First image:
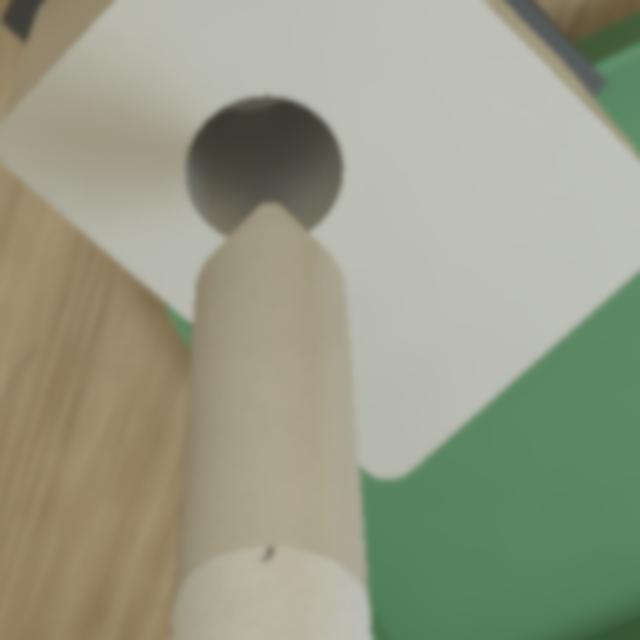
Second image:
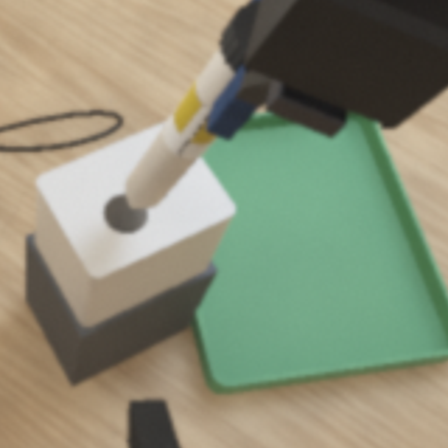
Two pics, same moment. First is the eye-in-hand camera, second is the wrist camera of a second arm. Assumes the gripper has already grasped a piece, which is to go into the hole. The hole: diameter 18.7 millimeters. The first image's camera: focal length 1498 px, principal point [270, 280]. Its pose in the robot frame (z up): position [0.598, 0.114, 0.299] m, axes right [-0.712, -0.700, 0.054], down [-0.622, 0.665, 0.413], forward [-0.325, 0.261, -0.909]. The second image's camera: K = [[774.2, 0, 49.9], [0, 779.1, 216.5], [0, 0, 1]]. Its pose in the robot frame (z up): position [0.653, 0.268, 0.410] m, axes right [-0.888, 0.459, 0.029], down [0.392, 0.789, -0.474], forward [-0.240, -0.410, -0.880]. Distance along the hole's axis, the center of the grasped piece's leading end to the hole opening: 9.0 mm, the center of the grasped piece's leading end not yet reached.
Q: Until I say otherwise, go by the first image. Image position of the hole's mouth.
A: [264, 172]
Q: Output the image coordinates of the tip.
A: [270, 217]
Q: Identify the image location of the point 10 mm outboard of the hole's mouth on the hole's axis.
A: [269, 203]
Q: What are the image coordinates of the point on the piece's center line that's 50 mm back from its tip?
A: [270, 544]
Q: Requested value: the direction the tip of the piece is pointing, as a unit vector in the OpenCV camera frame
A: [0.00, -0.59, 0.81]
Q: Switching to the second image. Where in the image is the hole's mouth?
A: [125, 213]
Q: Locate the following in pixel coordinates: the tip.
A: [133, 203]
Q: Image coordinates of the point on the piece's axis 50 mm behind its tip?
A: [177, 147]
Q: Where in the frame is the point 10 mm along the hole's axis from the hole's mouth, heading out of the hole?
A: [128, 201]
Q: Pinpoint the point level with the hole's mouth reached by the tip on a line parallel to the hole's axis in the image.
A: [130, 214]
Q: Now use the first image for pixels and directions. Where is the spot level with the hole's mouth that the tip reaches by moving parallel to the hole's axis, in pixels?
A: [266, 188]
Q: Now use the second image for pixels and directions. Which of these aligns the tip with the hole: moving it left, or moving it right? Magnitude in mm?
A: Left, 2 mm
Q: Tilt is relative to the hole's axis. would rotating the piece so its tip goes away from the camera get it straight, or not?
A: no
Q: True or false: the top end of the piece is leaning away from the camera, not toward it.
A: False
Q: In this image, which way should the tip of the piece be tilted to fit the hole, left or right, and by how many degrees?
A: Right, 11 degrees
